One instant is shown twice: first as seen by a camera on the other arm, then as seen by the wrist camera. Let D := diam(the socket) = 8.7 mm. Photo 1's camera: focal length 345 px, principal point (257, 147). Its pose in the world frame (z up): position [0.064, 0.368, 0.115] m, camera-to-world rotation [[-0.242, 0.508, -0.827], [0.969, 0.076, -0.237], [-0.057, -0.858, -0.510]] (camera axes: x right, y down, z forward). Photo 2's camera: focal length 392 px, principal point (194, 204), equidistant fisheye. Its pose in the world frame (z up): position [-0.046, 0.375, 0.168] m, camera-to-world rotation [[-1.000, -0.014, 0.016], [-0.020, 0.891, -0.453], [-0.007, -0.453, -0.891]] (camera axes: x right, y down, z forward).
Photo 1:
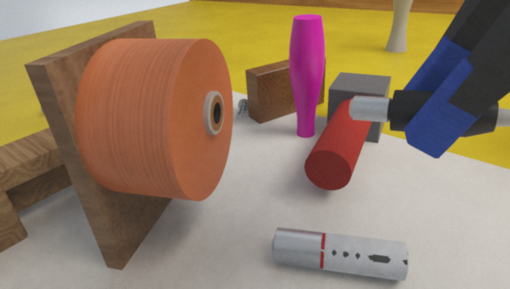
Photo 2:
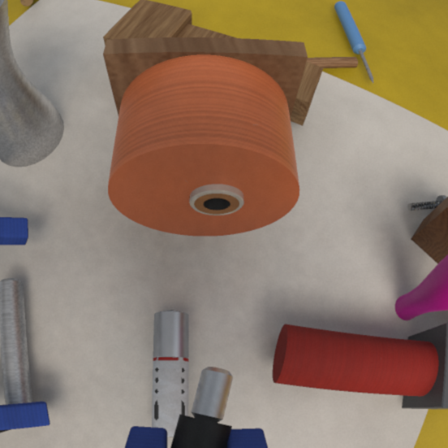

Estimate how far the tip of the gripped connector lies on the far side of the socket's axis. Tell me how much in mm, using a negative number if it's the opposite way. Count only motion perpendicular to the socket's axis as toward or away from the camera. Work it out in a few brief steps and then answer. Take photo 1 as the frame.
Photo 1: tip at (351, 107), socket at (217, 113)
Photo 2: tip at (218, 369), socket at (216, 204)
Let g be the gap along the axis, d the offset away from photo 1's camera, and s the offset downward in photo 1
s ≈ -4.7 mm
In photo 1 it looks 46.8 mm out along the axis: 0.94 g + 0.35 d + 0.01 s = 46.8
In photo 2 it looks 0.5 mm across the axis (right is positive): 0.88 d - 0.47 s = 0.5
Solving: g = 50.6 mm, d = -1.9 mm
Answer: -1.9
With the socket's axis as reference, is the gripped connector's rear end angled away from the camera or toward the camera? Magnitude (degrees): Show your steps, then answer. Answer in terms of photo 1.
If it were straight, the gripped connector would be seen about 91° from end-on
It's seen about 77° from end-on
Its rear end leans 91 - 77 = 14° toward the camera, so its tip points away from the camera
Answer: toward, 14°
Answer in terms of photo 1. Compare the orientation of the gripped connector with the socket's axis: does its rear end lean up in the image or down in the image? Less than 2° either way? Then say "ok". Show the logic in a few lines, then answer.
Tip at (351, 107)
30 mm back along its center line: (447, 113)
If it were straight, that would be at (444, 111)
The difference has a component of 2.2 px down in the image
At about 3.13 px/mm, that's 2.2 / 3.13 = 0.7 mm
Its rear end leans asin(0.7 / 30) = 1° that way, so its tip points up in the image
Answer: ok
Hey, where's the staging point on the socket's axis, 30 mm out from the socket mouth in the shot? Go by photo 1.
(292, 117)
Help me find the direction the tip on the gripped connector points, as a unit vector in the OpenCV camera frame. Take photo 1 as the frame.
[-0.88, -0.12, 0.46]
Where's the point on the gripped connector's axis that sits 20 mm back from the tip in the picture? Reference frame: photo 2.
(200, 442)
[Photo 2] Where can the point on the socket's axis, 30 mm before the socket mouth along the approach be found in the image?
(216, 297)
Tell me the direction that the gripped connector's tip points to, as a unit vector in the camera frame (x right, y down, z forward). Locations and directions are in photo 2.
[0.24, -0.83, 0.51]
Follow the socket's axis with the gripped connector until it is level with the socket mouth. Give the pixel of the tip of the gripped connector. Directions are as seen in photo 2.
(218, 196)
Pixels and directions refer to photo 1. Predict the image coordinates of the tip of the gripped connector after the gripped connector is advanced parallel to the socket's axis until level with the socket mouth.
(215, 101)
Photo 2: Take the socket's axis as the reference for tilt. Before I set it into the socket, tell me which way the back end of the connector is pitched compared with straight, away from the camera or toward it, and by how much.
Toward the camera by 5°
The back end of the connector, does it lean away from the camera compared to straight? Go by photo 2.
No
